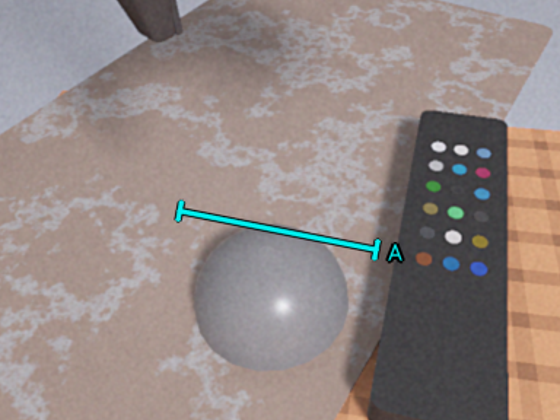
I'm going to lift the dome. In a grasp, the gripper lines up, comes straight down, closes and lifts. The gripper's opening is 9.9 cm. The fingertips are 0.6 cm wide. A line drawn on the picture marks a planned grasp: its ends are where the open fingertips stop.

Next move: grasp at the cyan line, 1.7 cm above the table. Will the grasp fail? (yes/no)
yes
